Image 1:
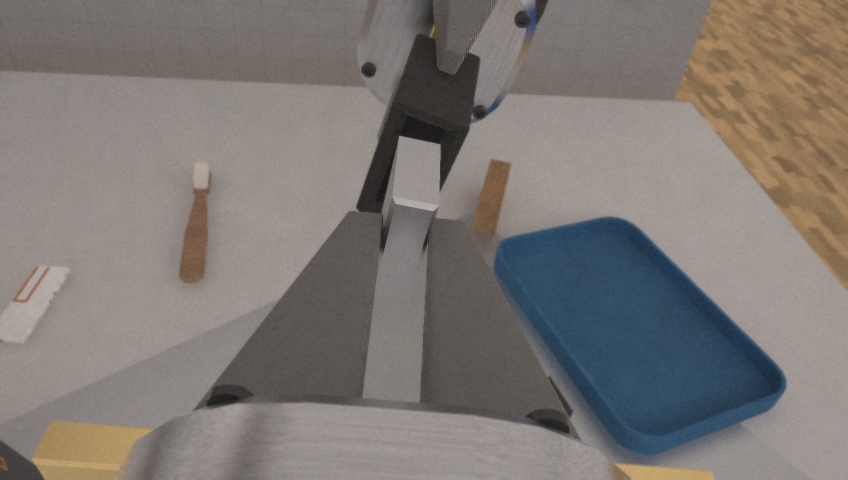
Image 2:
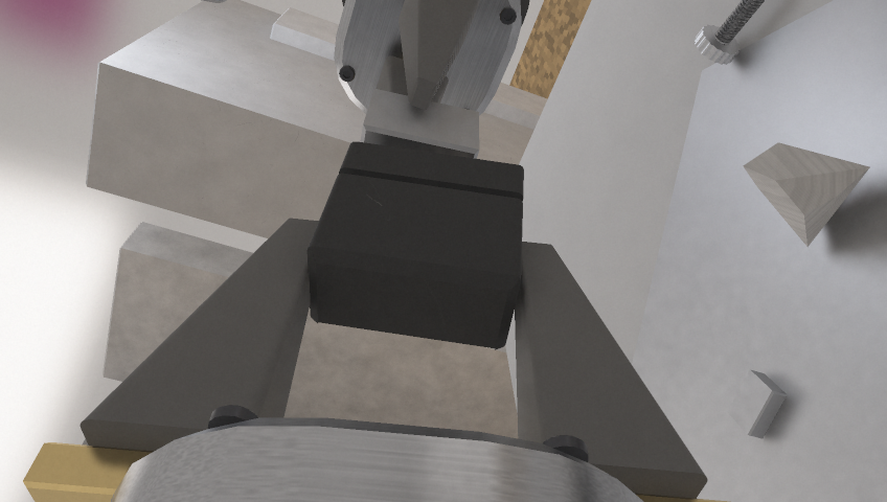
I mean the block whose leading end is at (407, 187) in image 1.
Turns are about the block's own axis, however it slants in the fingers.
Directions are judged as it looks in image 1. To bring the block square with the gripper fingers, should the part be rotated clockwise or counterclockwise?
Counterclockwise
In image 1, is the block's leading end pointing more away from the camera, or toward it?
Away
